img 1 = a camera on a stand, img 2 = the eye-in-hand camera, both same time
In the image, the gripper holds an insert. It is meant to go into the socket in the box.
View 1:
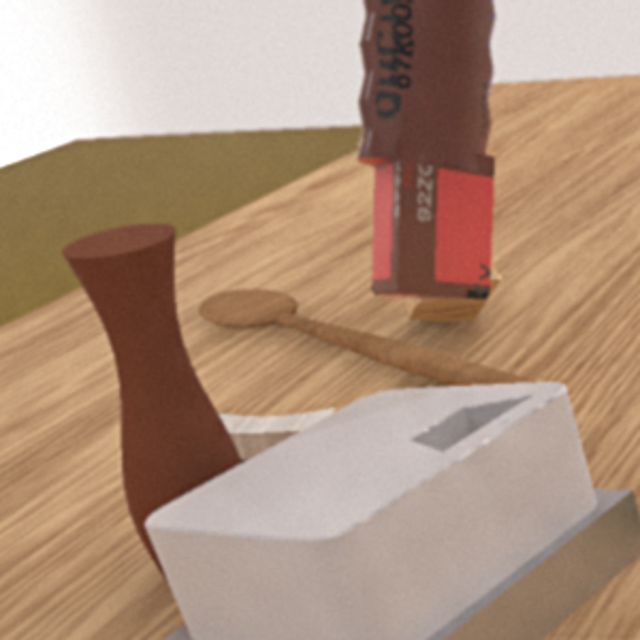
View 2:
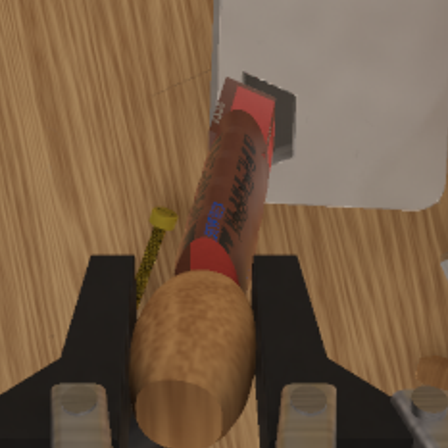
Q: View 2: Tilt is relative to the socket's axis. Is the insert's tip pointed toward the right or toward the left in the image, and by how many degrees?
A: Toward the right, 5.5°
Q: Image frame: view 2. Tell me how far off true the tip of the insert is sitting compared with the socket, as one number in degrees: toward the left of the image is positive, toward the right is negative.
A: -5.5°
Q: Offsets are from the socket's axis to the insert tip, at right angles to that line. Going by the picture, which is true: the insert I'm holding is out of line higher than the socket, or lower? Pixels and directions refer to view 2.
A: higher
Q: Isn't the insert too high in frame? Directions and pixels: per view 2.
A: Yes
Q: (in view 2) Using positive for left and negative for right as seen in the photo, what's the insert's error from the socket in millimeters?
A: +4 mm
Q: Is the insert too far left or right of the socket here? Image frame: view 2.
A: left
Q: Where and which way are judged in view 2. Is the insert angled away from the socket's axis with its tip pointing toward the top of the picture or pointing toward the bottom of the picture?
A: up
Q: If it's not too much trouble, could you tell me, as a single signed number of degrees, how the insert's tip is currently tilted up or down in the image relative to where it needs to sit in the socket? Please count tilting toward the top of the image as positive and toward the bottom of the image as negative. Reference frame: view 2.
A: +21.3°
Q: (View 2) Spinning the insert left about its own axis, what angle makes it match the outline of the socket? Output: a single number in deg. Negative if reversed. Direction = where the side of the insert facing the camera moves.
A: 0.5
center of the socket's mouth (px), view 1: (463, 422)
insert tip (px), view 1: (422, 297)
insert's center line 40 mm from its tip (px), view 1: (429, 43)
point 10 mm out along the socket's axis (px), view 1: (447, 369)
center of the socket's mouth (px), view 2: (267, 125)
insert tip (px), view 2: (250, 121)
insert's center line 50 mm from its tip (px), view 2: (214, 267)
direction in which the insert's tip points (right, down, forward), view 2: [0.17, -0.46, 0.87]
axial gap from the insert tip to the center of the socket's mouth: 24 mm
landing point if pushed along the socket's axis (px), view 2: (252, 106)
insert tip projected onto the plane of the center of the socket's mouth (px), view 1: (463, 431)
